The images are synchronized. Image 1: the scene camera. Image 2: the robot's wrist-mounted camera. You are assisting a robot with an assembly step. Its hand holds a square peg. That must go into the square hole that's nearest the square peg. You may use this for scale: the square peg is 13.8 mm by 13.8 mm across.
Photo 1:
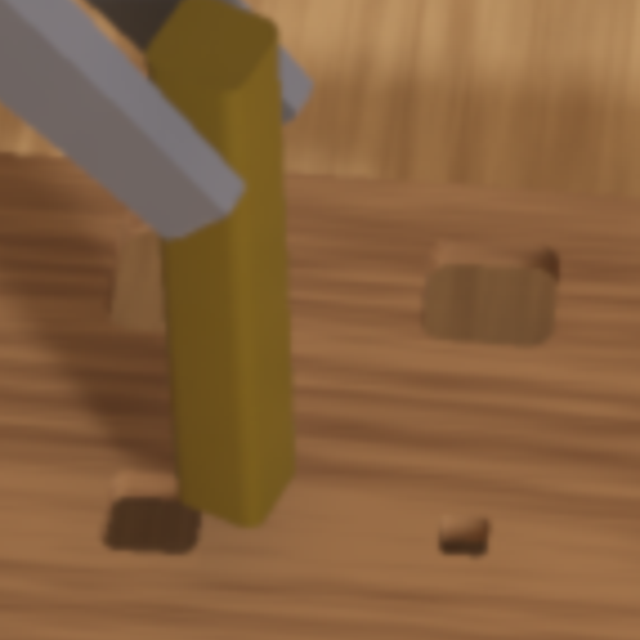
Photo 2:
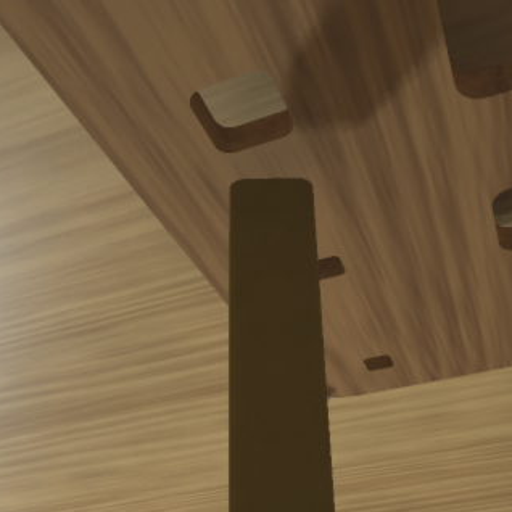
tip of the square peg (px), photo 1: (236, 480)
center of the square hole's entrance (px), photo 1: (153, 512)
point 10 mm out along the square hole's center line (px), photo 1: (149, 470)
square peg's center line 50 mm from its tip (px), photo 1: (224, 256)
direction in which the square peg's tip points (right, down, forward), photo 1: [-0.01, 0.66, 0.75]
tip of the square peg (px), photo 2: (271, 207)
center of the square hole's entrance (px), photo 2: (242, 114)
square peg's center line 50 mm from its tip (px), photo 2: (280, 489)
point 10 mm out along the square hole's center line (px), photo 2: (243, 161)
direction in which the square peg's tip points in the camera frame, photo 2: [-0.02, -0.89, 0.46]
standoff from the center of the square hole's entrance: 9.3 mm
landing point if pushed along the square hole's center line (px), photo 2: (269, 166)
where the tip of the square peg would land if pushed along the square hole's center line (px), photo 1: (238, 519)
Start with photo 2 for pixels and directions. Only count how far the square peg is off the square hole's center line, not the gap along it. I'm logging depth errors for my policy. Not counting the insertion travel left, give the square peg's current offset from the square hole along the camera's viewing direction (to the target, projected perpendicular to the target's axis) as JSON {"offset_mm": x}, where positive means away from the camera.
{"offset_mm": 11.5}
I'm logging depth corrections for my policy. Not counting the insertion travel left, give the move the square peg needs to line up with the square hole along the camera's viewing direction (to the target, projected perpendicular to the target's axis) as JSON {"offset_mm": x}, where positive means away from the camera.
{"offset_mm": -11.5}
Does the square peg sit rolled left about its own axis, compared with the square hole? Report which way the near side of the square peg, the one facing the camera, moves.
no
